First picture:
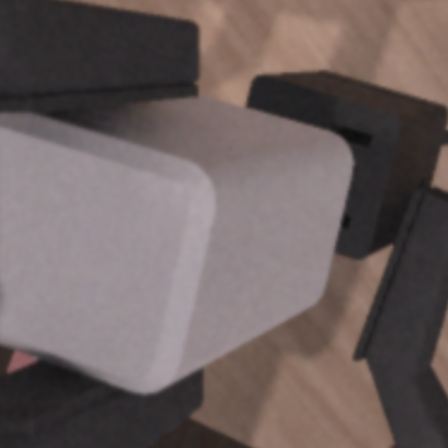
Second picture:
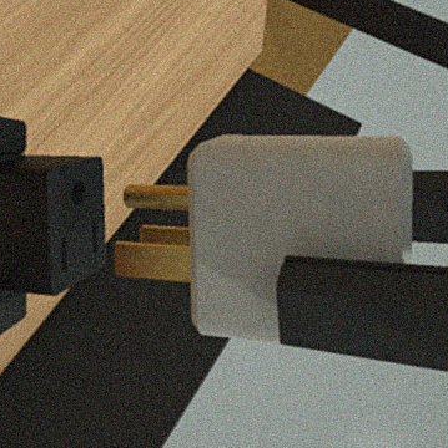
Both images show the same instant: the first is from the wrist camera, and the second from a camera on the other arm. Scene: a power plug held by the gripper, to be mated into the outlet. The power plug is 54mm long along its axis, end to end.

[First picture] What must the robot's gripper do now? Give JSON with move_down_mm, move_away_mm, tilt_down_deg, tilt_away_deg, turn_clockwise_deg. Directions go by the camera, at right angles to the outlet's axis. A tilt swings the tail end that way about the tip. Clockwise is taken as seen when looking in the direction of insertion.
{"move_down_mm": 0.1, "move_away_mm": 0.0, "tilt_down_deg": 0, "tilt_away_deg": 0, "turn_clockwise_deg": 1}
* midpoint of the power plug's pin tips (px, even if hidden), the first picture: [276, 174]
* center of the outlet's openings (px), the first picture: [309, 166]
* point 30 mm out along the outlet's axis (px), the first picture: [209, 192]
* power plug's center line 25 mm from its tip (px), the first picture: [184, 198]
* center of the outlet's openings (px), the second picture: [79, 221]
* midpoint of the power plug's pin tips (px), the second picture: [127, 224]
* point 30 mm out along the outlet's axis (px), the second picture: [217, 229]
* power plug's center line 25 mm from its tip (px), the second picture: [248, 231]
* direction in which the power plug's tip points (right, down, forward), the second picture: [-0.95, -0.01, 0.31]
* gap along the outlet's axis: 11.0 mm
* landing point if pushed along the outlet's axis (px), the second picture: [79, 221]
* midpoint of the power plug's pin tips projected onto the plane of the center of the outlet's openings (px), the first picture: [309, 165]
